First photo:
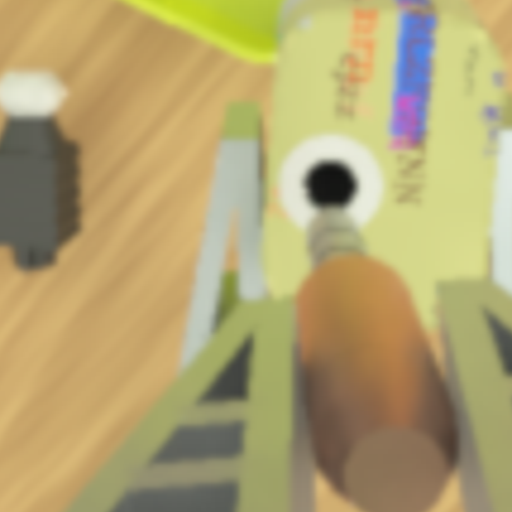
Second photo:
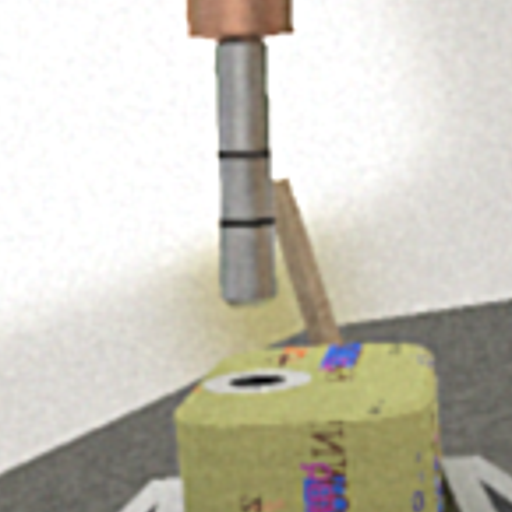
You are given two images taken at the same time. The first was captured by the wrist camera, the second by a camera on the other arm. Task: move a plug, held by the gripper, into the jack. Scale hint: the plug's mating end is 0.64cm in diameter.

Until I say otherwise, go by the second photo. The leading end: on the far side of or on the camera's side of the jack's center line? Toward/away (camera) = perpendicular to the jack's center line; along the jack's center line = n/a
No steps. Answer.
Camera's side
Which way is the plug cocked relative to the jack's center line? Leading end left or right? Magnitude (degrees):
3 deg left
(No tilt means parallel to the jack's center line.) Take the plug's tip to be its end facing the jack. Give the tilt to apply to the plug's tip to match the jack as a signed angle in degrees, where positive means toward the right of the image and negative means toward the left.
+3°
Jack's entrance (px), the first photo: [330, 185]
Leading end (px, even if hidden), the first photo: [331, 232]
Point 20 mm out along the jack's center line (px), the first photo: [333, 231]
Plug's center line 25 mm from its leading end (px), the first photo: [349, 298]
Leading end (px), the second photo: [248, 304]
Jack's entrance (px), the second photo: [257, 381]
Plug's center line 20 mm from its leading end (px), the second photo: [243, 127]
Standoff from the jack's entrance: 9.5 mm
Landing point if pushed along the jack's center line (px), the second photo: [255, 387]
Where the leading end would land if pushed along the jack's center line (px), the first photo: [330, 210]
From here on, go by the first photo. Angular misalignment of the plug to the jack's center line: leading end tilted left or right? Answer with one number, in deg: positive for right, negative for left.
-3
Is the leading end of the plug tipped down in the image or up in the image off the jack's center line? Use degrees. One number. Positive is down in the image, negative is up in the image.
1
